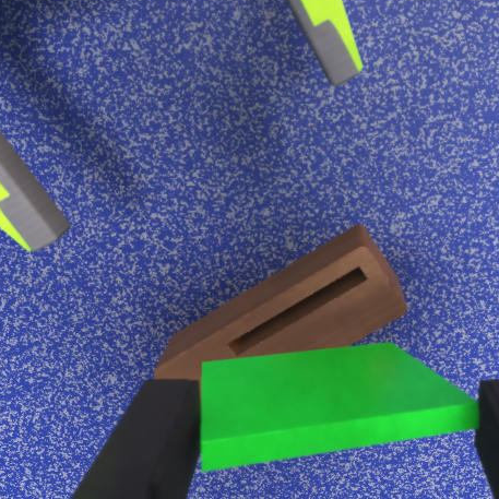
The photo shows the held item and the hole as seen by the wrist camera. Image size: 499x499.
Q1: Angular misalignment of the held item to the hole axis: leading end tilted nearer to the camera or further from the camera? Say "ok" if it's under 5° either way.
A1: further
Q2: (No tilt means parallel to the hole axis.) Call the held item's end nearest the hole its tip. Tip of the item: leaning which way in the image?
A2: Left
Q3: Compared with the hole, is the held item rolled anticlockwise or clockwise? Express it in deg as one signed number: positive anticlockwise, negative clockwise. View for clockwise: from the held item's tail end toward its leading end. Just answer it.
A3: -33
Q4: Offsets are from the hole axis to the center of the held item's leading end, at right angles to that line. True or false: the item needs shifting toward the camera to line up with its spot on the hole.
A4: False
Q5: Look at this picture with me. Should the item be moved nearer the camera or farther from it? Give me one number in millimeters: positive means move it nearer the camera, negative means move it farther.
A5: -3.6 mm
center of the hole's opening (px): [296, 312]
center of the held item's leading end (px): [300, 360]
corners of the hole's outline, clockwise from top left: [226, 344], [359, 266], [367, 279], [236, 356]
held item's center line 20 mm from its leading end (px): [317, 385]
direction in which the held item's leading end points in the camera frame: [-0.24, 0.08, 0.97]
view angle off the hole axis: 30°
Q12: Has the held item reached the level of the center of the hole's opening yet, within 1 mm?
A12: no
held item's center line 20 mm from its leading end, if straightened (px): [296, 413]
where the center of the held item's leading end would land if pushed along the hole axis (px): [305, 303]
